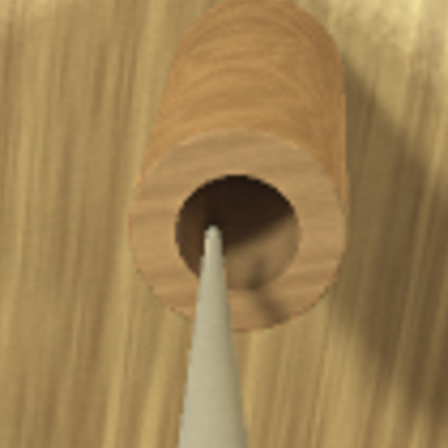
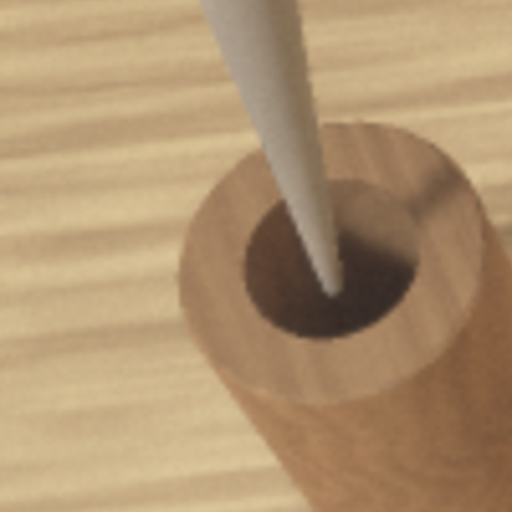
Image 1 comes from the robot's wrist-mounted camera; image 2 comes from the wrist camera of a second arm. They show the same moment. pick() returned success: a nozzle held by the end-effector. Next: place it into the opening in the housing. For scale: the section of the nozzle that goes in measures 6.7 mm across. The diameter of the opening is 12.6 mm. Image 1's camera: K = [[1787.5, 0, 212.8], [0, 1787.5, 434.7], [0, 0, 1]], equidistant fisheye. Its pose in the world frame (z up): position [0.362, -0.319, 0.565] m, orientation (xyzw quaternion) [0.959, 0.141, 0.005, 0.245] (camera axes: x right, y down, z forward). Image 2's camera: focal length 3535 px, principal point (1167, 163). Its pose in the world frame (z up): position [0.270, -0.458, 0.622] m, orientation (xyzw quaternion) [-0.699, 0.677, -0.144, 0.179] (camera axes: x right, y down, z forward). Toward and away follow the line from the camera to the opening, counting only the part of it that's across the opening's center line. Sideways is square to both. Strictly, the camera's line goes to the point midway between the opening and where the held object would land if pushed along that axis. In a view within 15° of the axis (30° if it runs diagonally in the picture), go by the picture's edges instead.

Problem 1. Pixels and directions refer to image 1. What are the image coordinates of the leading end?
(213, 234)
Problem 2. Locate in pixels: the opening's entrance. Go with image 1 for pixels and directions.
(237, 233)
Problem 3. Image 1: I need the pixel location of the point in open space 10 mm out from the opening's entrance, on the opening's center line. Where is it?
(232, 272)
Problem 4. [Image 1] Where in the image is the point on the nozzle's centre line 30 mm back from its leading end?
(213, 400)
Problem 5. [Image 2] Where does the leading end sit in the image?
(333, 285)
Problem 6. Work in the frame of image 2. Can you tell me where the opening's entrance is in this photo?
(332, 258)
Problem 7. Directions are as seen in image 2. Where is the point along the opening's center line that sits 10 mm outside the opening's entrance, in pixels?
(295, 196)
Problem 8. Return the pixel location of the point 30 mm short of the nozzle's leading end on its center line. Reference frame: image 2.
(265, 52)
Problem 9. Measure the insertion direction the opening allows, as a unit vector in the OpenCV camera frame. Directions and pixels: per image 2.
[0.04, 0.45, 0.89]
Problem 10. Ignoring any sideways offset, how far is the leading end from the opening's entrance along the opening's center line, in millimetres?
0.6 mm
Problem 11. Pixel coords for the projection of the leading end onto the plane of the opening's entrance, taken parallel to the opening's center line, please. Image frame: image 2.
(335, 288)
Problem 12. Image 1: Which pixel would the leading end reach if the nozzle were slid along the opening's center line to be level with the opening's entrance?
(213, 232)
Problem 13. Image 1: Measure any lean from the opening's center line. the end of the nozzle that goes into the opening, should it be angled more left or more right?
right
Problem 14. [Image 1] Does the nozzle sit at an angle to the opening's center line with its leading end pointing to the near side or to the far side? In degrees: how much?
Near side, 6°
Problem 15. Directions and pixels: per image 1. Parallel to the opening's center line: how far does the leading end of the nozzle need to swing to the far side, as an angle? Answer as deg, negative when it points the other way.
6
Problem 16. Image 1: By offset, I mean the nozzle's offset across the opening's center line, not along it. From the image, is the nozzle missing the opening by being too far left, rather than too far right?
Yes
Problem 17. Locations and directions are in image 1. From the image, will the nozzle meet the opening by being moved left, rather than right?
No
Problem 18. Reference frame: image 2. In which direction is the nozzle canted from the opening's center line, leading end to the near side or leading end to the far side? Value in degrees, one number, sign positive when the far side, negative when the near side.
-1
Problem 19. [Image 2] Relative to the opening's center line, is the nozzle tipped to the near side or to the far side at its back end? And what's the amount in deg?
Far side, 1°
